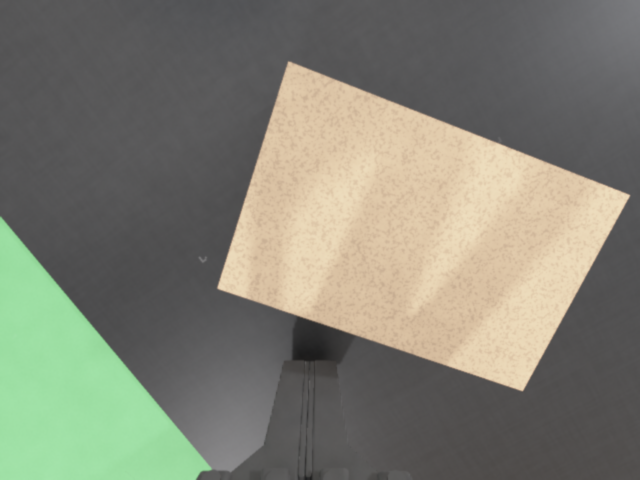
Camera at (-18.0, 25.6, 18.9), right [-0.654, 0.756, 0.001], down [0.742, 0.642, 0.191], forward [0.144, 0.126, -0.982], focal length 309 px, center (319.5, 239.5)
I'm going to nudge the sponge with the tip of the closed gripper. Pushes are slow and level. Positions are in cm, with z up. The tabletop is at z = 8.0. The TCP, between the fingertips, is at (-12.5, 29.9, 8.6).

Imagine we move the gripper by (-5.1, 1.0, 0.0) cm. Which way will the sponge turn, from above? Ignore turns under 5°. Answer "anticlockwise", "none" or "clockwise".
anticlockwise
